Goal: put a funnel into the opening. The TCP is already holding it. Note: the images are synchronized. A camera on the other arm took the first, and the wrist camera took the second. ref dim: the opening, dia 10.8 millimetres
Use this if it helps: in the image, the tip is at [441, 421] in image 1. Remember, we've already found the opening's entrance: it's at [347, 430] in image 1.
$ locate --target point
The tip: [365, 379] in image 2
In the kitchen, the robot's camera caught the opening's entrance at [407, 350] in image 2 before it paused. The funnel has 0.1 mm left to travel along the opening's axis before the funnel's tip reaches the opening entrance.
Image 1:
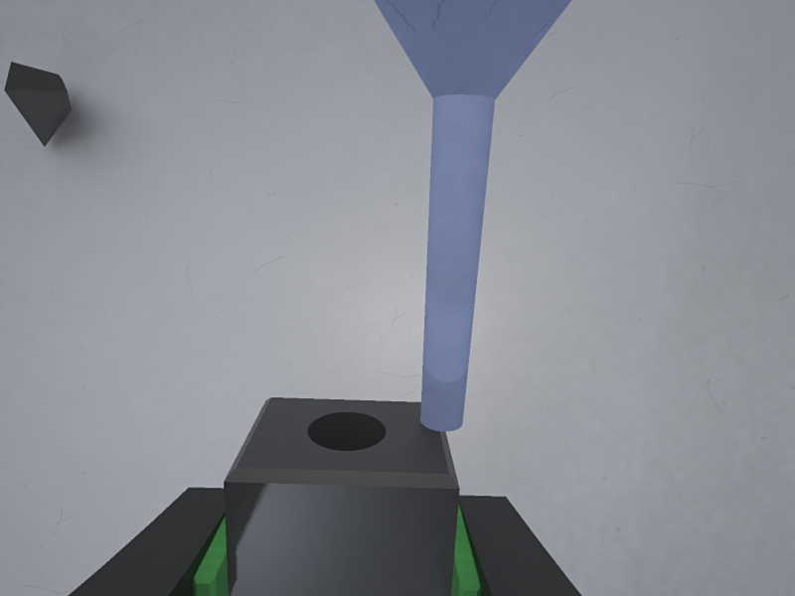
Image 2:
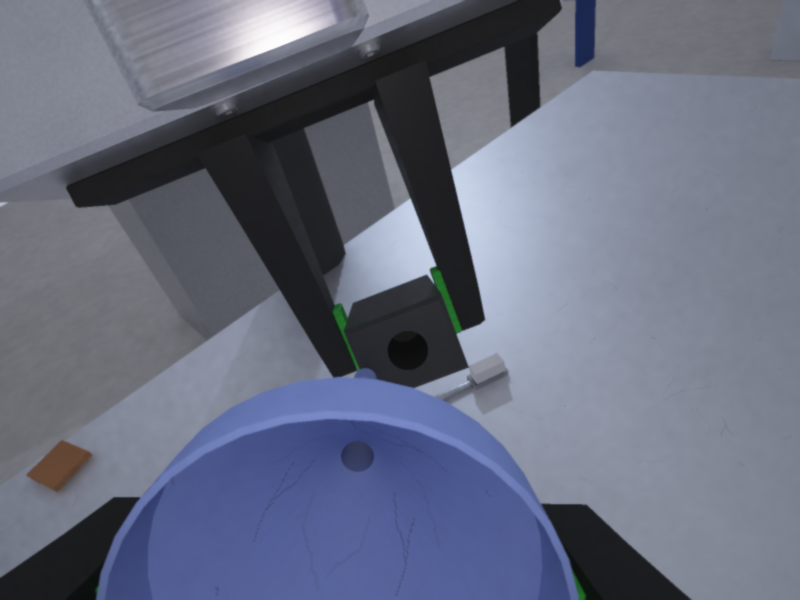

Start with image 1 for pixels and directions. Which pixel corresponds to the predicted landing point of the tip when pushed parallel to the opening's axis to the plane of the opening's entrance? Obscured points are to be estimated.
[441, 422]
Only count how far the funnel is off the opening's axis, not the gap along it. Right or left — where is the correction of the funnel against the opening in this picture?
Left
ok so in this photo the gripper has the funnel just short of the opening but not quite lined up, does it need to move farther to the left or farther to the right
farther to the left
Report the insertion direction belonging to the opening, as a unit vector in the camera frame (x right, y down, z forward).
[-0.04, 0.97, 0.23]
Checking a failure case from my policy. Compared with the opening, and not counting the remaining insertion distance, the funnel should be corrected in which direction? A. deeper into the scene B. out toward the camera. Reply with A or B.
B
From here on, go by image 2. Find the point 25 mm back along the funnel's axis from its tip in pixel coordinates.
[361, 416]
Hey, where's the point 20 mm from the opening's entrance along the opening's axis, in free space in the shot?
[412, 374]
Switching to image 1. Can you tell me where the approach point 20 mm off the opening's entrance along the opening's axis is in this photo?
[350, 287]
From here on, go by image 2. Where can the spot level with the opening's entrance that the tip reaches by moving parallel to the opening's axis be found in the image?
[365, 378]
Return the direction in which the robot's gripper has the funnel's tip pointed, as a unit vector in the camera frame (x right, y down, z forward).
[-0.01, -0.17, 0.99]
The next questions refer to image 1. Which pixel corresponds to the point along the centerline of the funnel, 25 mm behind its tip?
[453, 247]
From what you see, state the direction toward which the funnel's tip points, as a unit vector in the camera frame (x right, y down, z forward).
[-0.04, 0.97, 0.23]
